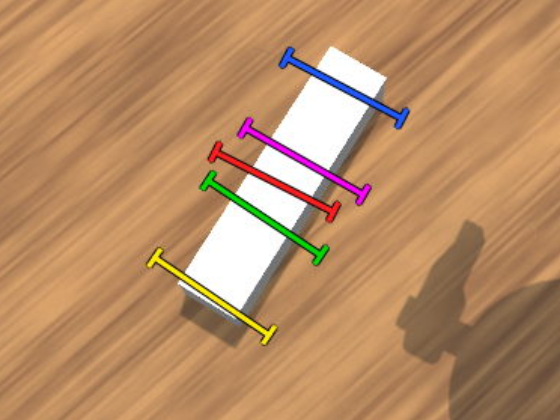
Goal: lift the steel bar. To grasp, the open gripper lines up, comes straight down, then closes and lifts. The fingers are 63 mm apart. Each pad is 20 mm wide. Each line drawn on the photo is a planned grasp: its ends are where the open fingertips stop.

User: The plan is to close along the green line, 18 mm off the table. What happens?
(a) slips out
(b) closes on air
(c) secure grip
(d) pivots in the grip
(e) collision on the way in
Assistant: c
